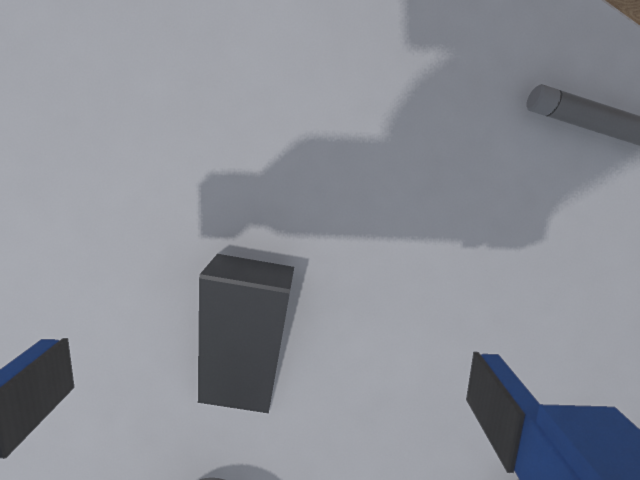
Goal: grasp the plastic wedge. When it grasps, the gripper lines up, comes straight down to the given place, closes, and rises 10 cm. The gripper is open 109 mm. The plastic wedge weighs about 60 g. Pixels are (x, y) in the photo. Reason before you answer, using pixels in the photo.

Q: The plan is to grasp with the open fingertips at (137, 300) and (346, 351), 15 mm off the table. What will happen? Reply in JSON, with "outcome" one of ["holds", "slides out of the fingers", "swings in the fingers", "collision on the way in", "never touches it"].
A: Way in: clear.
The fingers overlap it by 10 mm from their tips.
Width at the pads: 41 mm
Once gripped, the pads press on it about 5° from head-on.
Weight: about 60 g
Center of mass: (244, 325), 2 mm horizontally from the middle of where it's gripped
The pads can hold that.
Answer: {"outcome": "holds"}
